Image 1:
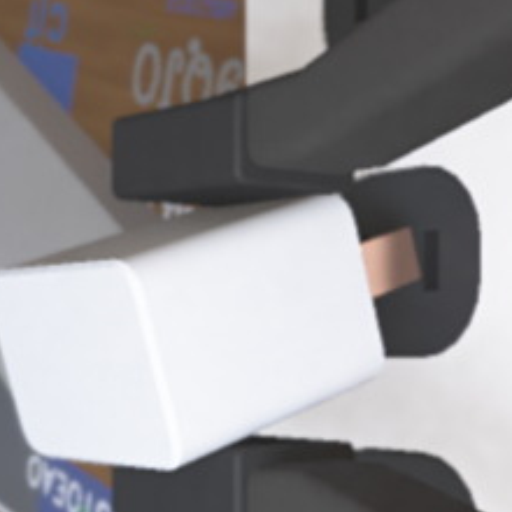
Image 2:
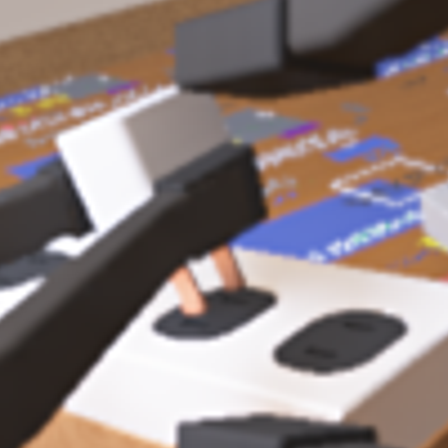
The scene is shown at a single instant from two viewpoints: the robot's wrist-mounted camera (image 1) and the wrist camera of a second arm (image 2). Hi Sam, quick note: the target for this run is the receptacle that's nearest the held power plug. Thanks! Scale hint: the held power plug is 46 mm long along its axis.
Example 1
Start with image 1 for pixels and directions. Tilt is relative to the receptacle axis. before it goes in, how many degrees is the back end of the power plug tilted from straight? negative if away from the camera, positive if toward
+3°
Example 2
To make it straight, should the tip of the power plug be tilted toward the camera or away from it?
The tip should be tilted 3° toward the camera.
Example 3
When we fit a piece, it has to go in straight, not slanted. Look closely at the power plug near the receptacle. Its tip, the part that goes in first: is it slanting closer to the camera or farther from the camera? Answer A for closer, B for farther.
B
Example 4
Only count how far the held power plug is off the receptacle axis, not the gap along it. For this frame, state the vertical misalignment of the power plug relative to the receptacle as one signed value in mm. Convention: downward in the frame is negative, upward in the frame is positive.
+0.9 mm
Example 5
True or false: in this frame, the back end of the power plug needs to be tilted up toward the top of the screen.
True
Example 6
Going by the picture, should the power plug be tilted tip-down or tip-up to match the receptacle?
tip-down
